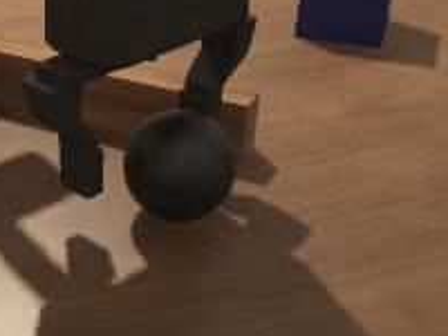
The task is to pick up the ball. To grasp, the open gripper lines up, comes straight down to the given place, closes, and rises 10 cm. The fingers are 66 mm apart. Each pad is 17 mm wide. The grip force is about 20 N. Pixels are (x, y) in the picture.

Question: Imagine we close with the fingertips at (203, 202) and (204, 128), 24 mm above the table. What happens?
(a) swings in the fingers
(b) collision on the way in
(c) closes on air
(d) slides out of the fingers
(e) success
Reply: e
